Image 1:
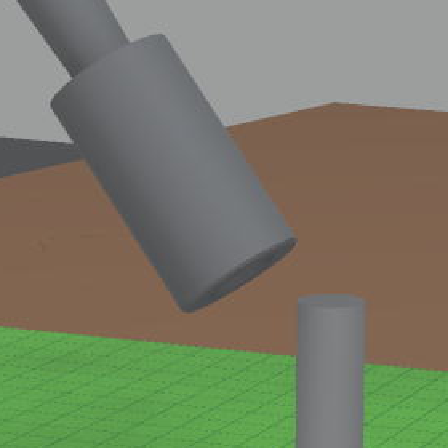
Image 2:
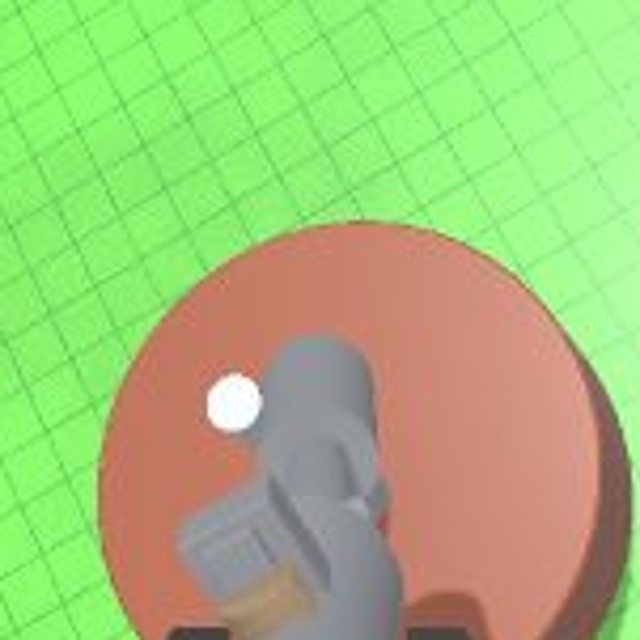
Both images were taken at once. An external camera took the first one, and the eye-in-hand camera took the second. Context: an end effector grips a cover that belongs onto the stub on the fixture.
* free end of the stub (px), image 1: [331, 300]
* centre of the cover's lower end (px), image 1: [241, 277]
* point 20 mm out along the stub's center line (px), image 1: [333, 87]
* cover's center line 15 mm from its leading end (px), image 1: [151, 138]
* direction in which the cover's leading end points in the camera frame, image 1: [0.55, 0.83, -0.06]
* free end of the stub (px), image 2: [233, 403]
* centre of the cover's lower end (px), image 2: [318, 385]
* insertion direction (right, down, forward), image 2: [0.29, 0.33, 0.90]
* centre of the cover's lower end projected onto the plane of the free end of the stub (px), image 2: [327, 393]
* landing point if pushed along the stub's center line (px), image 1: [241, 317]
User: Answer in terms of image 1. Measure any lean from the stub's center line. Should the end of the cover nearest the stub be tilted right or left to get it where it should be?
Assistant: left
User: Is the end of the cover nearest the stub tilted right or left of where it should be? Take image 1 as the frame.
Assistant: right
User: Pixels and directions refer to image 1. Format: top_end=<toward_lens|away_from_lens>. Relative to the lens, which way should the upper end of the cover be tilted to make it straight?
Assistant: top_end=toward_lens
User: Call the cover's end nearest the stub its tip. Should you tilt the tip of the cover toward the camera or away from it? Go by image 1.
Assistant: away
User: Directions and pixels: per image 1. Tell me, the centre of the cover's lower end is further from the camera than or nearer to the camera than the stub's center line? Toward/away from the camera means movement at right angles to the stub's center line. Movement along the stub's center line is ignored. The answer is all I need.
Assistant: nearer
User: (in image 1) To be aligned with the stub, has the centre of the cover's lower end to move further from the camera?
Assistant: yes
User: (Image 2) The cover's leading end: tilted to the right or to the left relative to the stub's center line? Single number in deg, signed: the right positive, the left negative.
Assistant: -14
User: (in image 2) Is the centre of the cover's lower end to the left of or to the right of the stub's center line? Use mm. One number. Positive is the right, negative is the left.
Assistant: 11
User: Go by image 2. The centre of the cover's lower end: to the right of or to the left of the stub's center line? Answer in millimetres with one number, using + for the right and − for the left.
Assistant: 11
